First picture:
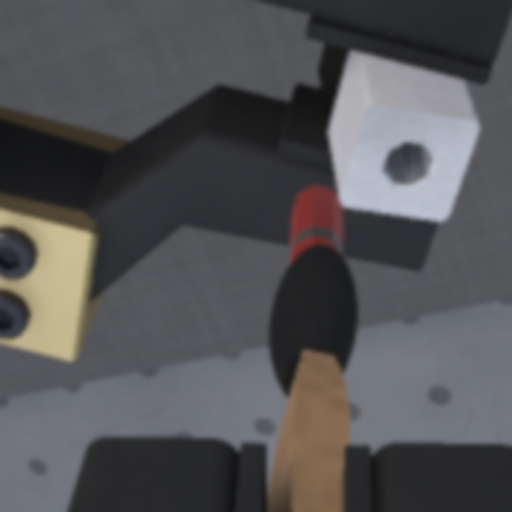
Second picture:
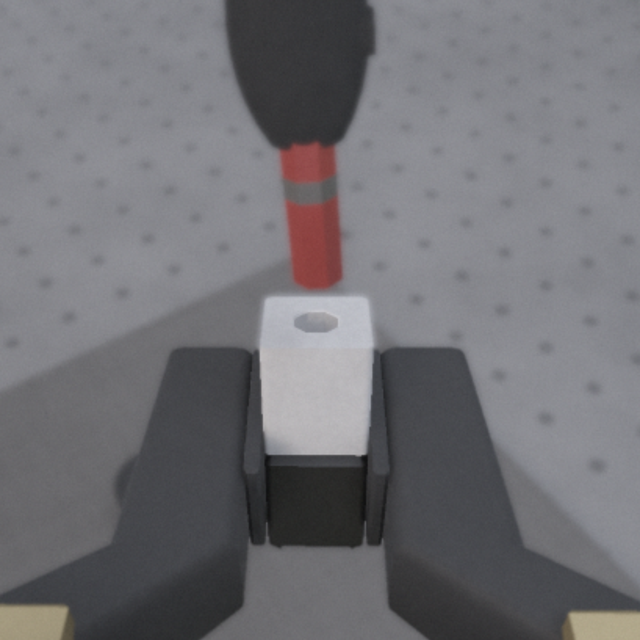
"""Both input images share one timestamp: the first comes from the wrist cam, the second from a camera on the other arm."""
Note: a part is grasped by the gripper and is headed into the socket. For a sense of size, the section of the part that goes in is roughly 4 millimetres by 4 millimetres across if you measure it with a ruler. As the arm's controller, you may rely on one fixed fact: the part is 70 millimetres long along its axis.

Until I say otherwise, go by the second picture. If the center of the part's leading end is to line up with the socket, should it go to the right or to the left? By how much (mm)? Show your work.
Leading end at [318, 276], socket at [316, 321]
Gap along the axis ≈ 9.0 mm
Pushed straight in, it lands at [318, 371]
Its miss has a component of 2.0 px to the right
Scale that way ≈ 10.81 px/mm
Offset = 2.0 / 10.81 = 0.2 mm
Answer: Left, 0.2 mm

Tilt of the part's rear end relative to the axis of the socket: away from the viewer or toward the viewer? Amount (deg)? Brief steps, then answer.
If it were straight, the part would be seen about 65° from end-on
It's seen about 58° from end-on
Its rear end leans 65 - 58 = 7° toward the viewer, so its leading end points away from the viewer
Answer: Toward, 7°

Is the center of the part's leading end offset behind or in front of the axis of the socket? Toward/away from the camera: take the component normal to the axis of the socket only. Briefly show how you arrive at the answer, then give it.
The second picture: leading end at [318, 276], socket at [316, 321]
The first picture: leading end at [317, 206], socket at [408, 165]
Let g be the gap along the axis, d the offset away from the second picture's camera, and s the offset to the right in the second picture
s ≈ 0.2 mm
In the second picture it looks 3.6 mm out along the axis: 0.88 g + 0.47 d = 3.6
In the first picture it looks -8.3 mm across the axis (right is positive): 0.88 d - 0.47 s = -8.3
Solving: g = 9.1 mm, d = -9.3 mm
Answer: In front
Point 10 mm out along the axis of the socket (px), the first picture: [423, 227]
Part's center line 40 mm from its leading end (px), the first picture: [306, 498]
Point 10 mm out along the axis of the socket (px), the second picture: [316, 222]
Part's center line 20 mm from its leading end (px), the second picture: [295, 10]
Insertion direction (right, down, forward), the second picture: [0.02, 0.83, 0.56]
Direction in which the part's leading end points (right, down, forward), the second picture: [0.10, 0.76, 0.65]
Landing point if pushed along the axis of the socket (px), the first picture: [309, 151]
